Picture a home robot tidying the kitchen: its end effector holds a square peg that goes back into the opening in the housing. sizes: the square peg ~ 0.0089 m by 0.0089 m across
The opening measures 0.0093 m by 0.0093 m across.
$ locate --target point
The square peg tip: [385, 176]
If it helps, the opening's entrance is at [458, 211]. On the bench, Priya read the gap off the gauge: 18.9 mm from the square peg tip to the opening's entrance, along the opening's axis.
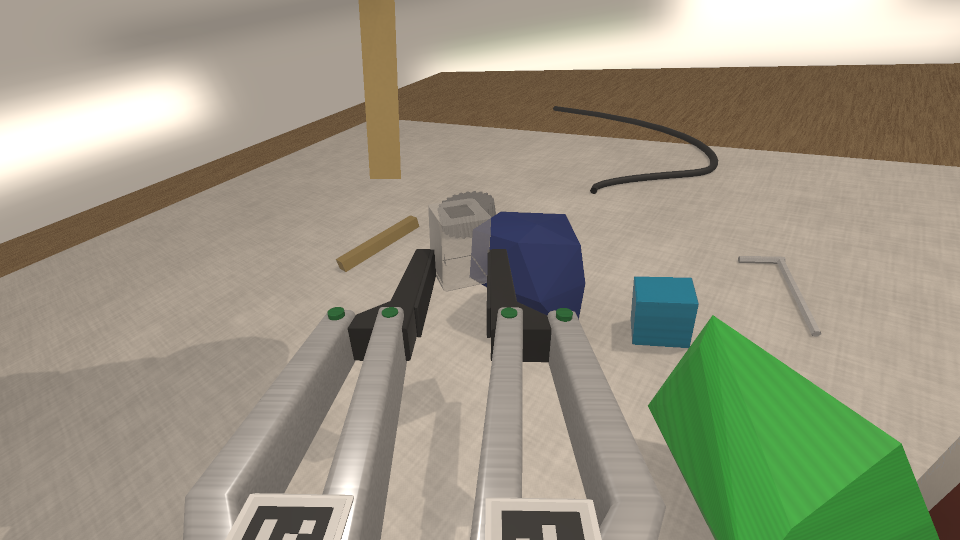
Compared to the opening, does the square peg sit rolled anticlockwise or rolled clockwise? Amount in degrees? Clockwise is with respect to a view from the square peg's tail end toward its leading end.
10° clockwise
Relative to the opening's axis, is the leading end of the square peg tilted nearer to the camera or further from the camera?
Nearer
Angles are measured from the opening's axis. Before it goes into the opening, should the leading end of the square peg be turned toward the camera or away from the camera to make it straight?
away
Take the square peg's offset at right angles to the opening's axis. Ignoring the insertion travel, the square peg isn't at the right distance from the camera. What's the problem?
It's too close to the camera.
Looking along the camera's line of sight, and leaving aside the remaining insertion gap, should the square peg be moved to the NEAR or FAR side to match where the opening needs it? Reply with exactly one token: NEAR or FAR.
FAR
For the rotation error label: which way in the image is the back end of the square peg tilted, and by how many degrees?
Right, 2°
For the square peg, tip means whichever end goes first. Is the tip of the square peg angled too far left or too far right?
Too far left
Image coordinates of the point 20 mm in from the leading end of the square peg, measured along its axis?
[382, 105]
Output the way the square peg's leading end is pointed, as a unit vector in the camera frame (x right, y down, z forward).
[-0.04, 0.93, 0.37]
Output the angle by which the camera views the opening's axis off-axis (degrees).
64
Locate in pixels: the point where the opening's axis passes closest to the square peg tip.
[458, 160]
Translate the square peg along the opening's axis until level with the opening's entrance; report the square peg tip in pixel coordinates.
[391, 231]
